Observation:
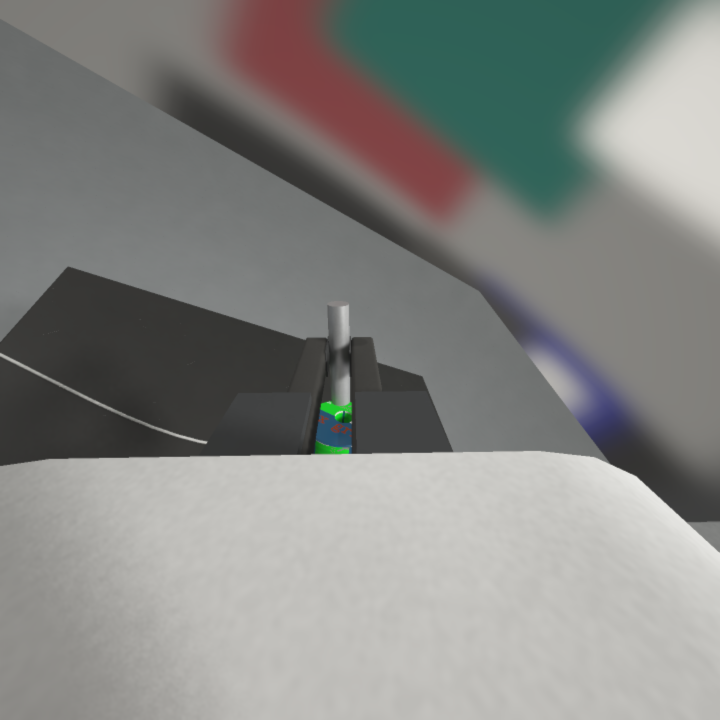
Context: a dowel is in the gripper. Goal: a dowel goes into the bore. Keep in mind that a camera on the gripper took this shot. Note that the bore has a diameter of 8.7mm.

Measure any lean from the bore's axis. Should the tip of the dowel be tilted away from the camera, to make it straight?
Yes
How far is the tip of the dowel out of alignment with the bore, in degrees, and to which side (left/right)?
6 degrees, right
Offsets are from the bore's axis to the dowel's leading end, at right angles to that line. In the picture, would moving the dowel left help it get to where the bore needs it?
No
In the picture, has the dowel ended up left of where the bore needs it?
Yes
